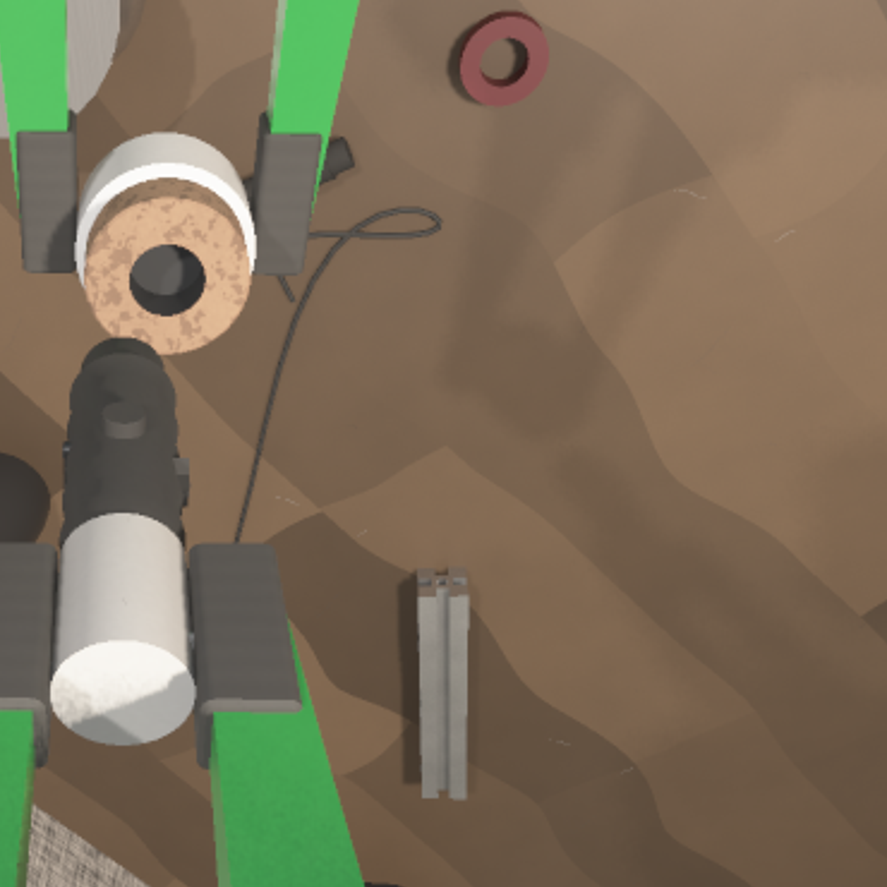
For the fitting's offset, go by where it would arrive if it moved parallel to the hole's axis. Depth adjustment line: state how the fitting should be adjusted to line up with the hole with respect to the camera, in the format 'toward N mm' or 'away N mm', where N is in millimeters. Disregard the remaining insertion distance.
toward 1.4 mm

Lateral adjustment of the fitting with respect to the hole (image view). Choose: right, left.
Right

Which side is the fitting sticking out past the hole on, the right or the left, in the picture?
left
